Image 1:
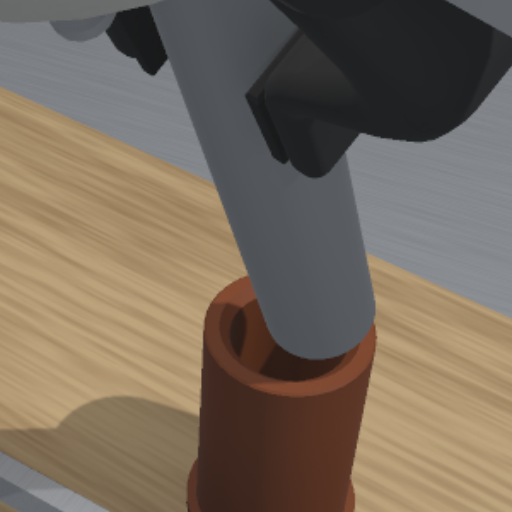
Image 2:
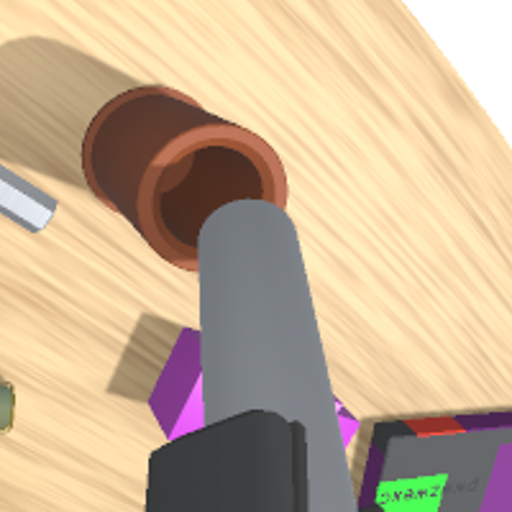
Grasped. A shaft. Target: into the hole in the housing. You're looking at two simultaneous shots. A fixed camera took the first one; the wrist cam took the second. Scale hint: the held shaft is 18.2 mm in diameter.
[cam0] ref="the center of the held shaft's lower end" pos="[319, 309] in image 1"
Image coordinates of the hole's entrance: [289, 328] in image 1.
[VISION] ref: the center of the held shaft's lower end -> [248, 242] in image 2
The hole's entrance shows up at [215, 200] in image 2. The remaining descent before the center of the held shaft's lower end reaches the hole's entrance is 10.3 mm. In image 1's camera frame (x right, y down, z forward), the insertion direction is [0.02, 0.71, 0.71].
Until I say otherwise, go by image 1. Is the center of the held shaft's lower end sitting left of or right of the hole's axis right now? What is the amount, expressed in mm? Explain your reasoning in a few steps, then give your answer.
Tip at [319, 309], hole at [289, 328]
Gap along the axis ≈ 10.3 mm
Pushed straight in, it lands at [314, 351]
Its miss has a component of 26.9 px right
Scale that way ≈ 5.86 px/mm
Offset = 26.9 / 5.86 = 4.6 mm
=> 4.6 mm right
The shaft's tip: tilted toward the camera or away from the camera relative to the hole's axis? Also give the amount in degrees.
17 degrees away
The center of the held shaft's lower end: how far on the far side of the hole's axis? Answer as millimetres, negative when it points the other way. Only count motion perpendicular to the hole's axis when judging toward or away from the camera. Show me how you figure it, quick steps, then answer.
Image 1: tip at [319, 309], hole at [289, 328]
Image 2: tip at [248, 242], hole at [215, 200]
Let g be the gap along the axis, d the offset away from image 1's camera, and s the offset to the right in image 1
s ≈ 4.6 mm
In image 1 it looks 3.7 mm out along the axis: 0.68 g + 0.73 d - 0.01 s = 3.7
In image 2 it looks 2.5 mm across the axis (down is positive): -0.93 d - 0.36 s = 2.5
Solving: g = 10.3 mm, d = -4.5 mm
=> -4.5
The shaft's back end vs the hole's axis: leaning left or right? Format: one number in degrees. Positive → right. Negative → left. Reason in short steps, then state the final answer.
Tip at [319, 309]
50 mm back along its center line: [269, 133]
If it were straight, that would be at [355, 57]
The difference has a component of 74.2 px left
At about 7.55 px/mm, that's 74.2 / 7.55 = 9.8 mm
Its back end leans asin(9.8 / 50) = 11° that way, so its tip points right
=> -11
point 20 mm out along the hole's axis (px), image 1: [299, 245]
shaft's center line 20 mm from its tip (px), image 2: [255, 303]
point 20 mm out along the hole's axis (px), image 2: [252, 228]
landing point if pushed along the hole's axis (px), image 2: [229, 227]
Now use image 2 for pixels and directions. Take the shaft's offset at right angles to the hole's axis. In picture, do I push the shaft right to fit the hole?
No
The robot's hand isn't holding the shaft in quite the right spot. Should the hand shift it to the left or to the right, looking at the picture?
It should shift it to the left.
